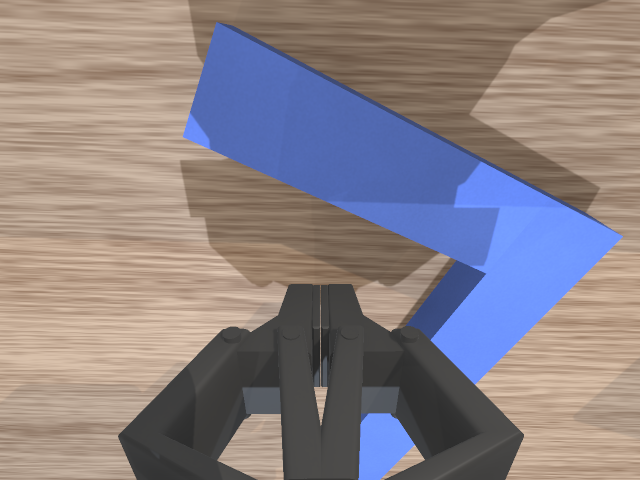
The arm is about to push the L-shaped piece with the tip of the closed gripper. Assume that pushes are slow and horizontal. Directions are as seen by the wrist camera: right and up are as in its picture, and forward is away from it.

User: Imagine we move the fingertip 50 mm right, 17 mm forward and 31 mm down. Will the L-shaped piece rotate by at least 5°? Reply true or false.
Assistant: true

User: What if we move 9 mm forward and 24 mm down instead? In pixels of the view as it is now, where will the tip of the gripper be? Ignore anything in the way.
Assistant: (320, 377)

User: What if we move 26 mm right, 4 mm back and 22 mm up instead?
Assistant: (401, 246)

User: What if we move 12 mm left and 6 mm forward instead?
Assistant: (287, 310)
